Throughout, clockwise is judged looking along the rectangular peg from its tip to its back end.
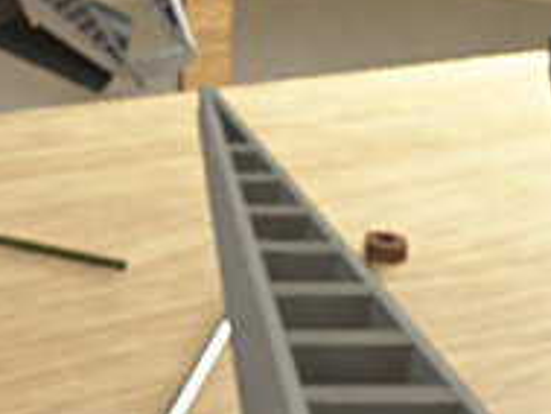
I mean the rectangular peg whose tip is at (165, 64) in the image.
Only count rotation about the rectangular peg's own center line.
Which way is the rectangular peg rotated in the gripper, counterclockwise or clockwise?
Clockwise
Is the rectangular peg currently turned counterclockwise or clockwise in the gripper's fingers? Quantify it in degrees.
15° clockwise
